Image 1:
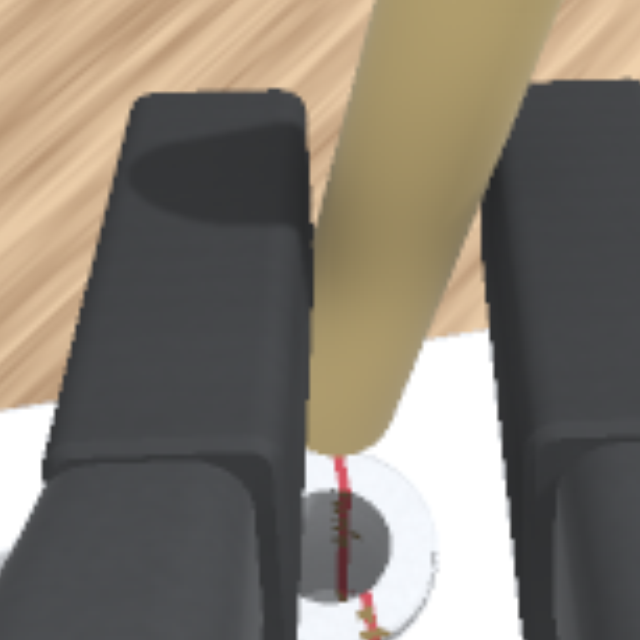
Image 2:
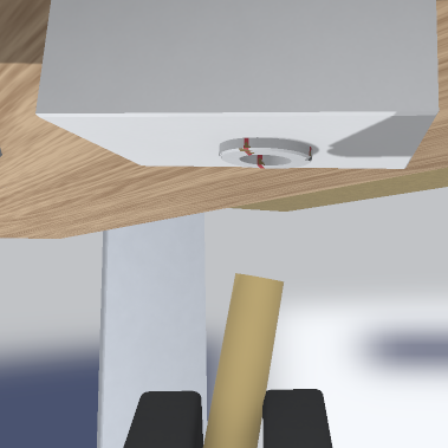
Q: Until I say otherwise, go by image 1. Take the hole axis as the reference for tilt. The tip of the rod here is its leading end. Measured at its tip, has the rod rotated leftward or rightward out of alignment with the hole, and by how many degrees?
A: Leftward, 8°
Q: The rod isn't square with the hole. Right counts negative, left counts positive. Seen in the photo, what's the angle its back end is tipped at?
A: -8°
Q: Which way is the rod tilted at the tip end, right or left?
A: Left
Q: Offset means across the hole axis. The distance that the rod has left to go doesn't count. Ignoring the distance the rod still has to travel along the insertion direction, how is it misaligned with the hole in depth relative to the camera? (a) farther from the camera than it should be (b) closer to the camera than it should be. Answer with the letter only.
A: a
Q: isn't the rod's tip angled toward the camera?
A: no
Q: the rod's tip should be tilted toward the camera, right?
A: yes
